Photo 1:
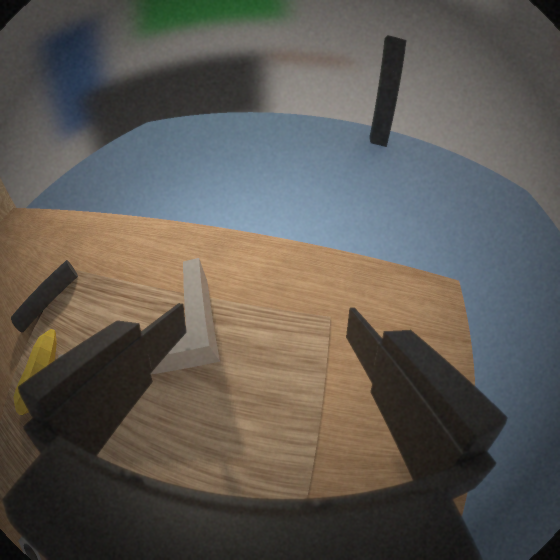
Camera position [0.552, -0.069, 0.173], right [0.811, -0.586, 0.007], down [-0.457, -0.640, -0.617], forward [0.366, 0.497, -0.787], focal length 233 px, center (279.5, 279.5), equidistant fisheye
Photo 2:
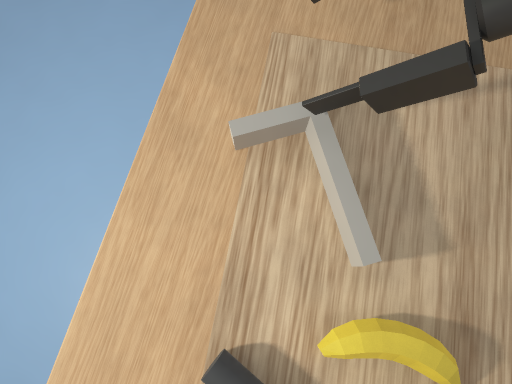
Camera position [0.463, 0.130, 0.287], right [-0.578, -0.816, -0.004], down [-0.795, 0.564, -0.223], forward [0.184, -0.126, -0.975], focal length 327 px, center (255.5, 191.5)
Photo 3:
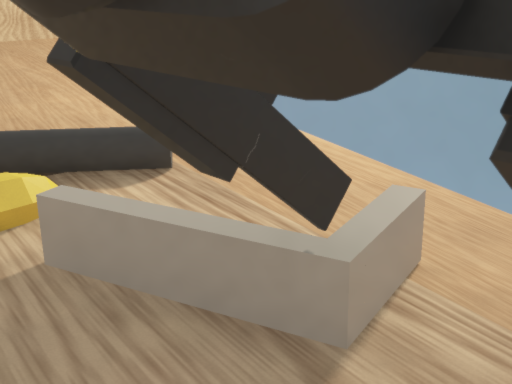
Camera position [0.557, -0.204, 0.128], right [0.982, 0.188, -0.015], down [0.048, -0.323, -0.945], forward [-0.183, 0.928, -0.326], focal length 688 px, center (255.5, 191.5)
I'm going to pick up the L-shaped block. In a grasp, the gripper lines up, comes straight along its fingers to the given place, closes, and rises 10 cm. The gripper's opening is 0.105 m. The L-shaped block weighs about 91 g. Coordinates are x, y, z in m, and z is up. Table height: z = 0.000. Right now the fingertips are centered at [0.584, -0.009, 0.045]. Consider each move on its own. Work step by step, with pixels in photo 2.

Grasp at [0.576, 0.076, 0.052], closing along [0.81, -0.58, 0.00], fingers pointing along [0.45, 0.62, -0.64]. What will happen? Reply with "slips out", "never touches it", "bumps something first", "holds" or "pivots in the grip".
Open fingertips: [227, 169] and [230, 47]
Their height above the table: 0.052 m
Way in: clear.
Between the pads: nothing. They close 0.014 m to the side of it.
Answer: never touches it

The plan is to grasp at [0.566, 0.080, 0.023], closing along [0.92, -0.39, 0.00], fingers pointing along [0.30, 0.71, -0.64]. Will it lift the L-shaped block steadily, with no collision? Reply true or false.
Open fingertips: [223, 79] and [248, 189]
Their height above the table: 0.023 m
Way in: clear.
The fingers overlap it by 0.027 m from their tips.
Width at the pads: 0.015 m
Once gripped, the pads press on it head-on.
Weight: about 91 g
Center of mass: [314, 163]
The pads can hold that.
Answer: true

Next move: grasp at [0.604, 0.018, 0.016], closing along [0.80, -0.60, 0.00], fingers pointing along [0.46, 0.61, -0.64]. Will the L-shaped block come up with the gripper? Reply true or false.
Open fingertips: [266, 120] and [268, 19]
Their height above the table: 0.016 m
Way in: a finger hits the L-shaped block at [308, 113].
Answer: false

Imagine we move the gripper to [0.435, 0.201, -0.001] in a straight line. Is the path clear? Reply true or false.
Path of the gripper's tip: [308, 49] to [206, 346]
Height above the table: 0.045 m to -0.001 m
After 0.103 m, a finger hits the L-shaped block at [296, 103].
Answer: false

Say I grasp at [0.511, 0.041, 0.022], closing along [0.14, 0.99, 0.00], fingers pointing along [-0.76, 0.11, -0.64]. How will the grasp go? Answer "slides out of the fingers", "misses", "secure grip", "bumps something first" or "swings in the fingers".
Open fingertips: [254, 185] and [362, 131]
Their height above the table: 0.022 m
Way in: clear.
The fingers overlap it by 0.029 m from their tips.
Width at the pads: 0.014 m
Once gripped, the pads press on it head-on.
Weight: about 91 g
Center of mass: [314, 163]
The pads can hold that.
Answer: secure grip

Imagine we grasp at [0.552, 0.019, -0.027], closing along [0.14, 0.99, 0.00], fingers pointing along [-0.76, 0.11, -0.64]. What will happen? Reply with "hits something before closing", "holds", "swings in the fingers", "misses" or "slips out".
Open fingertips: [249, 152] and [338, 108]
Their height above the table: -0.027 m
Way in: a finger hits the table at [225, 101].
Answer: hits something before closing

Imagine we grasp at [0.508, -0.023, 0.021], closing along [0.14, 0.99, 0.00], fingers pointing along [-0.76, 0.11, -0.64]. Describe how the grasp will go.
Open fingertips: [316, 146] and [419, 95]
Their height above the table: 0.021 m
Way in: a finger hits the L-shaped block at [298, 114].
Answer: A finger hits the L-shaped block on the way in.
